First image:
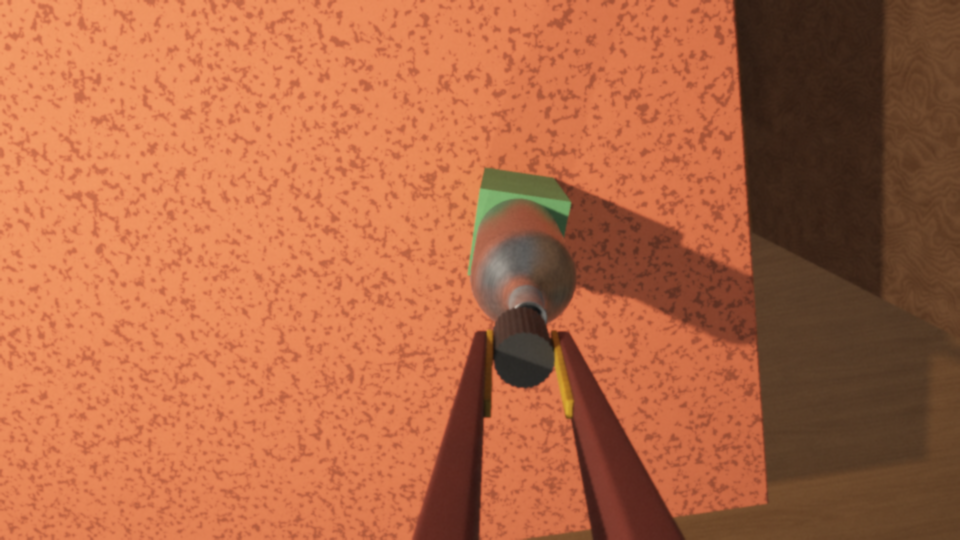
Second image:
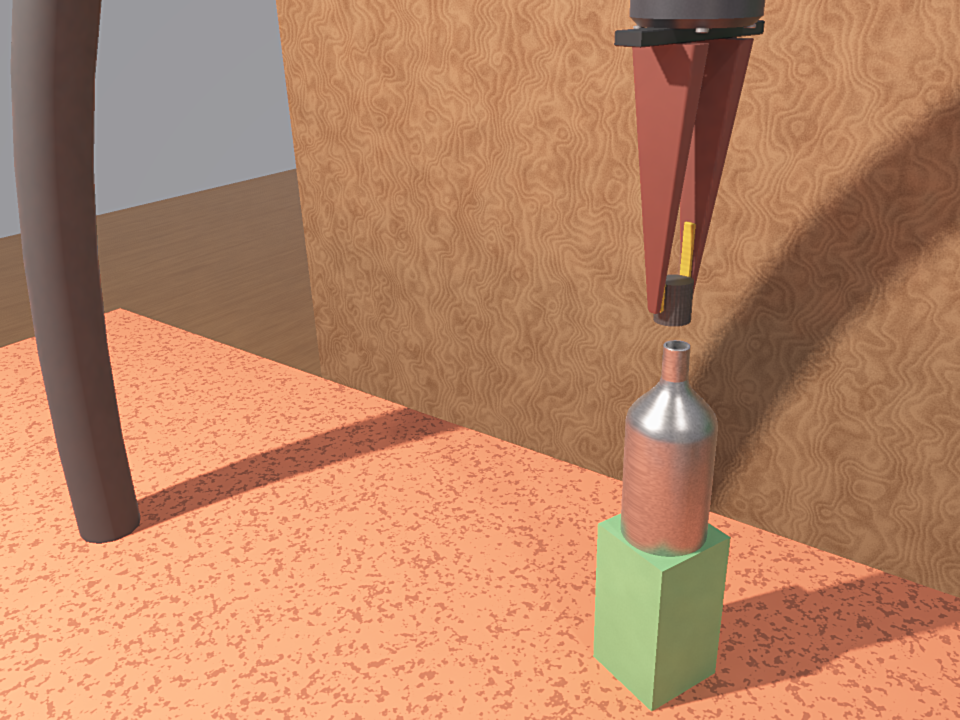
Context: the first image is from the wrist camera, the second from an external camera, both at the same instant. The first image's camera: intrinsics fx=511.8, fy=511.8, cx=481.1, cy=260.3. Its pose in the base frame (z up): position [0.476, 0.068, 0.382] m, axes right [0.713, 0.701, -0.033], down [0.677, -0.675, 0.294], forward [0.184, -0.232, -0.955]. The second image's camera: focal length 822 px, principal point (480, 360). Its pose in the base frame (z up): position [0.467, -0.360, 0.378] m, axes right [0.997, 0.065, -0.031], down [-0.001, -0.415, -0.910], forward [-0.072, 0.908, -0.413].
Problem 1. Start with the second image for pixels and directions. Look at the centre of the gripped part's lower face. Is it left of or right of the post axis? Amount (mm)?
3.3 mm left
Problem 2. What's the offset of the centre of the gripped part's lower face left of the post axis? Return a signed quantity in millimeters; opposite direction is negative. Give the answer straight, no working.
3.3
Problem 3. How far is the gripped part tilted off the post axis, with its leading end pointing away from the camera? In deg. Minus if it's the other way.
-2
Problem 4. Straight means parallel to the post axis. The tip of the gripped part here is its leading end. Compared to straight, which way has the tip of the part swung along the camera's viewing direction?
Toward the camera
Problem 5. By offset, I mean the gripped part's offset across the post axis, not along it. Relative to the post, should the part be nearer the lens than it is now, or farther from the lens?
Farther
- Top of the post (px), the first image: (528, 319)
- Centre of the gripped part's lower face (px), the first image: (520, 332)
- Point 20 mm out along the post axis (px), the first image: (532, 344)
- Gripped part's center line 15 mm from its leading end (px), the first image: (523, 352)
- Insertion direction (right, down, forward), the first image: [0.03, -0.29, 0.96]
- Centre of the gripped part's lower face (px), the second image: (672, 320)
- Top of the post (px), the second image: (677, 345)
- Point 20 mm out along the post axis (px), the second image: (679, 307)
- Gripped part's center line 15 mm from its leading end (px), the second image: (673, 291)
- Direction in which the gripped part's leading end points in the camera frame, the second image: [0.03, 0.92, 0.39]
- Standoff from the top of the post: 14.1 mm
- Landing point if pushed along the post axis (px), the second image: (670, 346)
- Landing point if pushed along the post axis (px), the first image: (518, 315)
